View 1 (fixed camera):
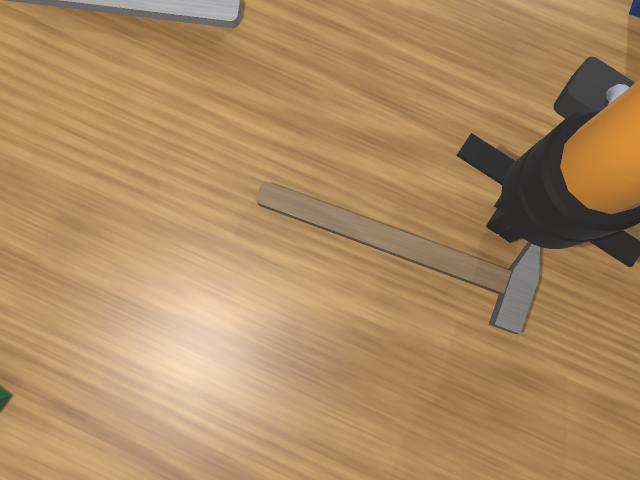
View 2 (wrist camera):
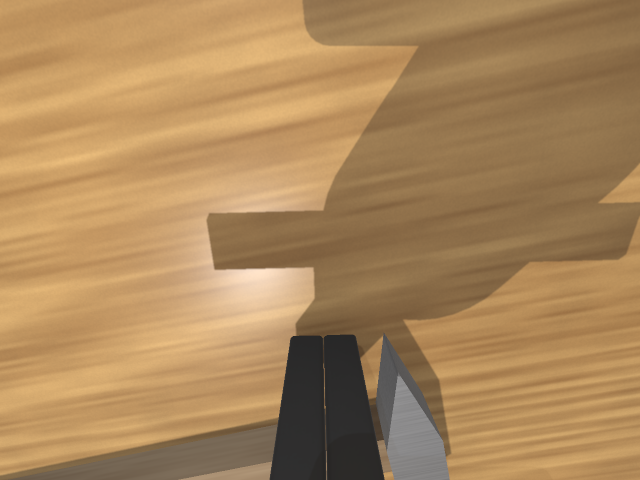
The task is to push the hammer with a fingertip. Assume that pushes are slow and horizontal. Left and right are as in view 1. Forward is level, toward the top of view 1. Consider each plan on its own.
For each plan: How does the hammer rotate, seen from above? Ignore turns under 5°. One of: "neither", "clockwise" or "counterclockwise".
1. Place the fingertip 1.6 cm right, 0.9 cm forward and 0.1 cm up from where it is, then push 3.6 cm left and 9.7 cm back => clockwise
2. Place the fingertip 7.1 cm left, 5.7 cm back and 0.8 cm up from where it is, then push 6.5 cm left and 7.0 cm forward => clockwise
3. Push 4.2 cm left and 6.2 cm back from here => counterclockwise
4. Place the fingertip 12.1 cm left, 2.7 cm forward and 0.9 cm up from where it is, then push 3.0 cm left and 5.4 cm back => counterclockwise
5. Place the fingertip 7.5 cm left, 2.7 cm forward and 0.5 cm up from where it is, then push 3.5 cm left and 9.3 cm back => counterclockwise
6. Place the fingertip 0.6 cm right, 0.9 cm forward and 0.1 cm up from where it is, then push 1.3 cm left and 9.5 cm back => clockwise
